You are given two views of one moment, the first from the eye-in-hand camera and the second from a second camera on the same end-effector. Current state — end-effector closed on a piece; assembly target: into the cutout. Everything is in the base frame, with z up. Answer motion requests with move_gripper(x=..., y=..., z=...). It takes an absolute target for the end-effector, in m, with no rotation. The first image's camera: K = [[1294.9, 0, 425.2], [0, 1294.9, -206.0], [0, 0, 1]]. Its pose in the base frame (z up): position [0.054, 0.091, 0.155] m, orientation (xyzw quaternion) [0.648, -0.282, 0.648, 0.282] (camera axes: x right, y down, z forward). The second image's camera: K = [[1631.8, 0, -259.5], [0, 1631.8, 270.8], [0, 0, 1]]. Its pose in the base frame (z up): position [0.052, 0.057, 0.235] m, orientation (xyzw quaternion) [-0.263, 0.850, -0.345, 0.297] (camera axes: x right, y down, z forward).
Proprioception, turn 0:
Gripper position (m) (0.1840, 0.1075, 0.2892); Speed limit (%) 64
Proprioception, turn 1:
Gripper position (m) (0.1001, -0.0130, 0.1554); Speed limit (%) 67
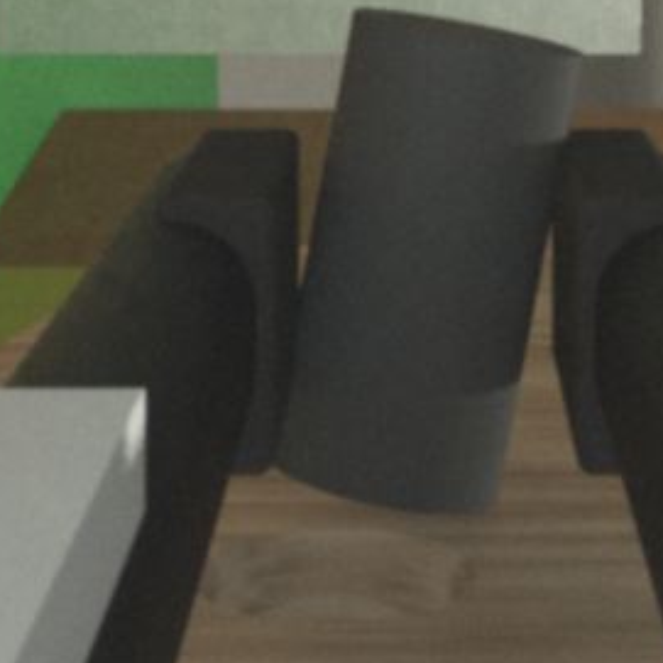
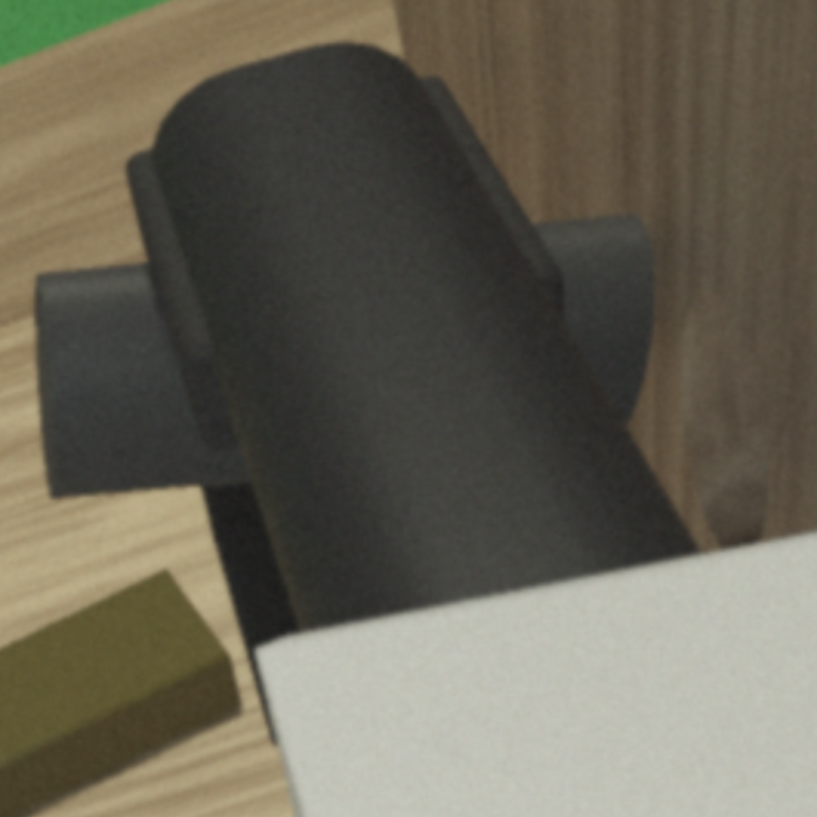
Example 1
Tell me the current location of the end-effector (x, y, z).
(0.1001, -0.0130, 0.1554)
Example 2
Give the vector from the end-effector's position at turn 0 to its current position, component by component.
(-0.0839, -0.1205, -0.1338)
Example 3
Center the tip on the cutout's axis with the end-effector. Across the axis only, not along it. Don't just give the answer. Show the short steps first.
Now at (0.1001, -0.0130, 0.1554)
Move by (-0.0044, 0.0047, -0.0036)
x: 0.1001 - 0.0044 = 0.0957
y: -0.0130 + 0.0047 = -0.0083
z: 0.1554 - 0.0036 = 0.1518
Final answer: move_gripper(x=0.0957, y=-0.0083, z=0.1518)
